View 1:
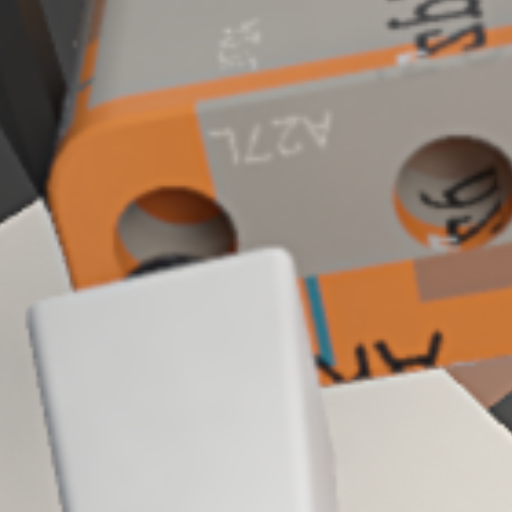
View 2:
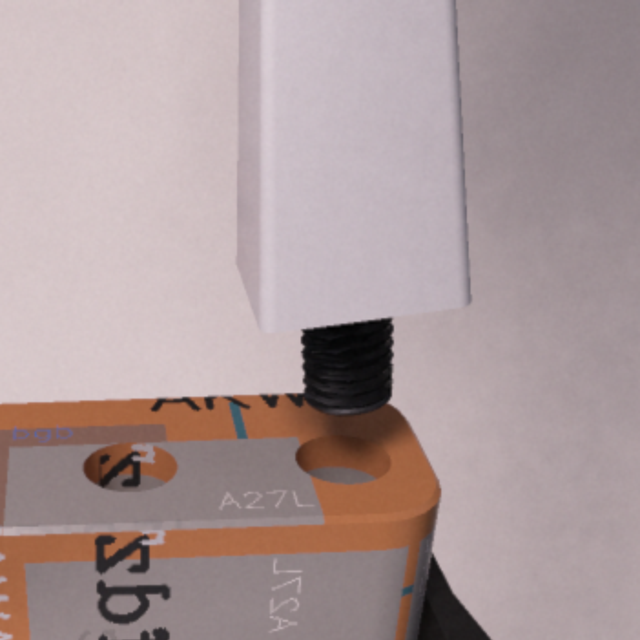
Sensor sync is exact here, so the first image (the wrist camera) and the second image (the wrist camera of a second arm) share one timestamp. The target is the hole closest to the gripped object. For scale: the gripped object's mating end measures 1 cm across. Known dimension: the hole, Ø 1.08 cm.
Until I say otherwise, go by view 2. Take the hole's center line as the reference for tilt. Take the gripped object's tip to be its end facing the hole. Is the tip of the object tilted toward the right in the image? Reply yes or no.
yes
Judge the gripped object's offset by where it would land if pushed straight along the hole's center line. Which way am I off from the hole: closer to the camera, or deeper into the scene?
Deeper into the scene.
